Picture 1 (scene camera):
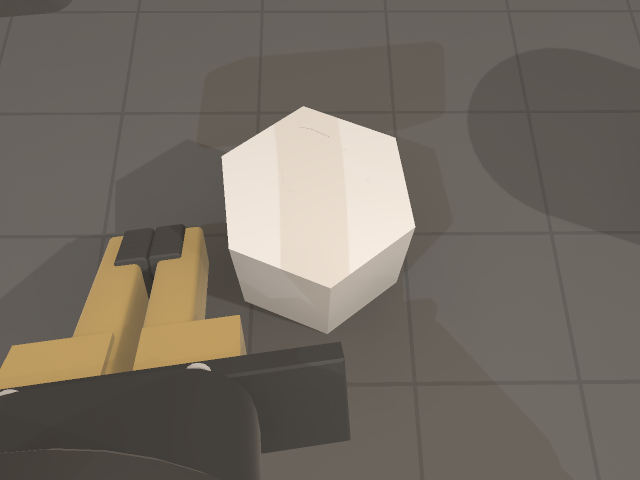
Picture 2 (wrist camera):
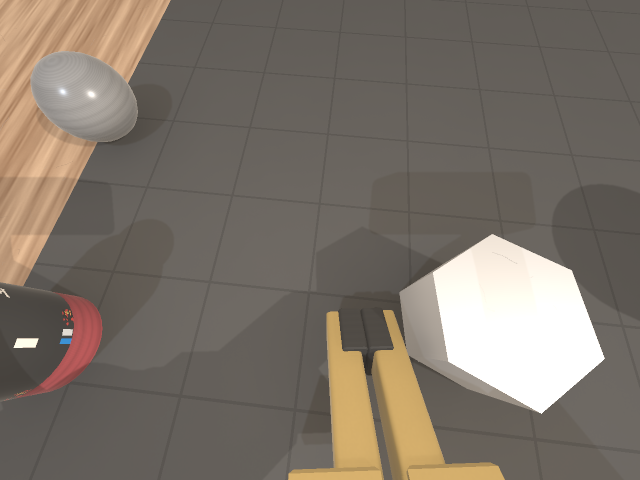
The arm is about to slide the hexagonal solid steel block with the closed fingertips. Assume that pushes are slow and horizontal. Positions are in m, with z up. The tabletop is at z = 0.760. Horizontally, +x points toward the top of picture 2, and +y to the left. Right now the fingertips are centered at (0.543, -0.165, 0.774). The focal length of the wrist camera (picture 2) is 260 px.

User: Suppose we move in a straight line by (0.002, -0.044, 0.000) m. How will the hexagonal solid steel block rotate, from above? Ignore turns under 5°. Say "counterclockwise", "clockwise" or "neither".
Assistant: neither
